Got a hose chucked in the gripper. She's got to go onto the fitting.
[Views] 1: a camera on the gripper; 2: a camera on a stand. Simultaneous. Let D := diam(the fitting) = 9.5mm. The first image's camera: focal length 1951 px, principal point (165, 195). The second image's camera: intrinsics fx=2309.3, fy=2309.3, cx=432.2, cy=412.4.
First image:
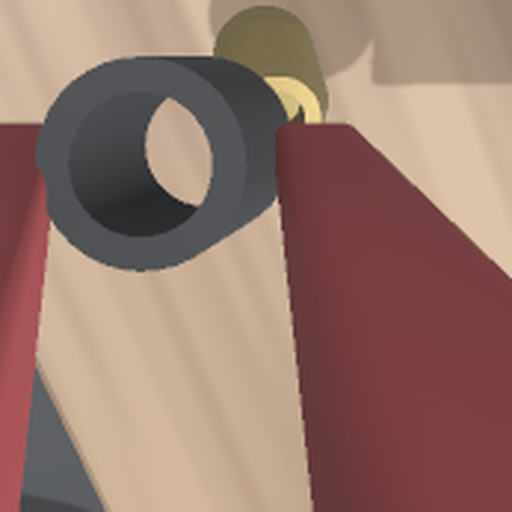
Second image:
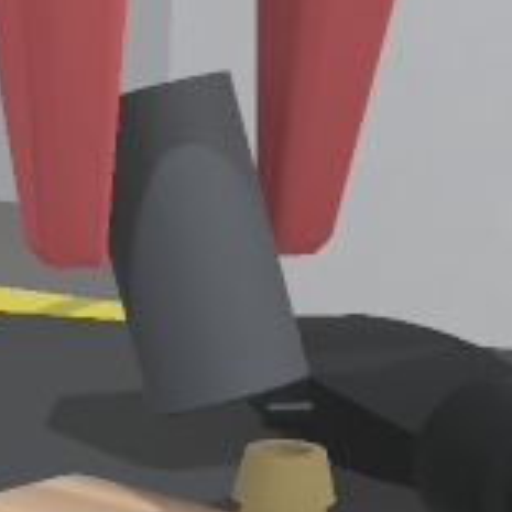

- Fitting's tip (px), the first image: (277, 118)
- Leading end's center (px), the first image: (205, 145)
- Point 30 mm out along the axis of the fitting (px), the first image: (304, 251)
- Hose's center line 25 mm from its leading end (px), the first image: (147, 162)
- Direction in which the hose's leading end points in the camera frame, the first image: [0.18, -0.07, 0.98]
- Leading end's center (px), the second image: (231, 397)
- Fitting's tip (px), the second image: (286, 449)
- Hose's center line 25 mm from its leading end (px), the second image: (158, 124)
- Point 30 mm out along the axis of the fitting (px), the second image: (301, 122)
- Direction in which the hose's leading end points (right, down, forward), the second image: [0.25, 0.96, 0.10]
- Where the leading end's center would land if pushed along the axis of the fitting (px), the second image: (228, 456)
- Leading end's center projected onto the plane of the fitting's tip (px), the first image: (203, 124)
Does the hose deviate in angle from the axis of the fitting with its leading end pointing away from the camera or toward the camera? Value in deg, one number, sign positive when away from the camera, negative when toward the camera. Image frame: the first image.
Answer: 18
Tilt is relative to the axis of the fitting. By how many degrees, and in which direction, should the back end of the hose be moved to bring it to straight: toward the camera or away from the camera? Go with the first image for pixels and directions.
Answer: 18°, away from the camera
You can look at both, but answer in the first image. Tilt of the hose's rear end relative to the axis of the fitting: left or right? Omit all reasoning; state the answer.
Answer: Left
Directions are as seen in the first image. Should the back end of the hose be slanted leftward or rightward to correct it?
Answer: It should be slanted rightward.
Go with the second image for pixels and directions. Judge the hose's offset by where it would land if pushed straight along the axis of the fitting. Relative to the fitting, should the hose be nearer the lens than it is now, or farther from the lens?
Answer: Farther
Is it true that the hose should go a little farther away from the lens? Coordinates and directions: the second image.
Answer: Yes
